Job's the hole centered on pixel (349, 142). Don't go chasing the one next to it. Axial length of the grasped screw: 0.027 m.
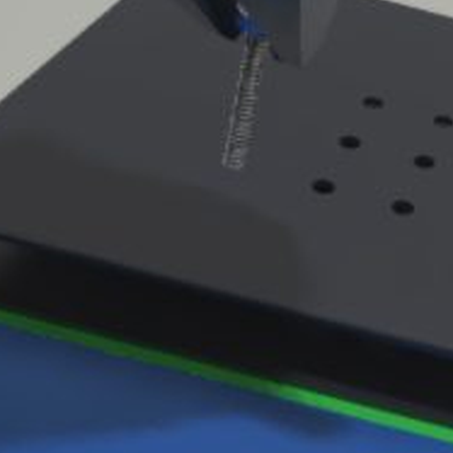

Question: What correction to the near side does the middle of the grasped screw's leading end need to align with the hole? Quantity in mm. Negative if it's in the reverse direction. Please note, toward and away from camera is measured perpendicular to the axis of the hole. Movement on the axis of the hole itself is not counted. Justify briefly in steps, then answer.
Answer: Tip at (232, 164), hole at (349, 142)
Gap along the axis ≈ 18.7 mm
Pushed straight in, it lands at (233, 251)
Its miss has a component of 114.4 px to the near side
Scale that way ≈ 3.42 px/mm
Offset = 114.4 / 3.42 = 33.5 mm
So: -33.5

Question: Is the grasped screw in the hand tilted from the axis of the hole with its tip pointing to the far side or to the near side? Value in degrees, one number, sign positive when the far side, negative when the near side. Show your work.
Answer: If it were straight, the grasped screw would be seen about 52° from end-on
It's seen about 55° from end-on
Its rear end leans 55 - 52 = 3° to the far side, so its tip points to the near side
So: -3

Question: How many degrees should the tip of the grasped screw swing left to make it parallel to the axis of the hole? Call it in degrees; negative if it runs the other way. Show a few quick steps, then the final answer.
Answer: Tip at (232, 164)
20 mm back along its center line: (254, 54)
If it were straight, that would be at (231, 54)
The difference has a component of 22.1 px right
At about 7.21 px/mm, that's 22.1 / 7.21 = 3.1 mm
Its rear end leans asin(3.1 / 20) = 9° that way, so its tip points left
So: -9

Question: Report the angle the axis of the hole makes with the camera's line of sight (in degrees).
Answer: 54
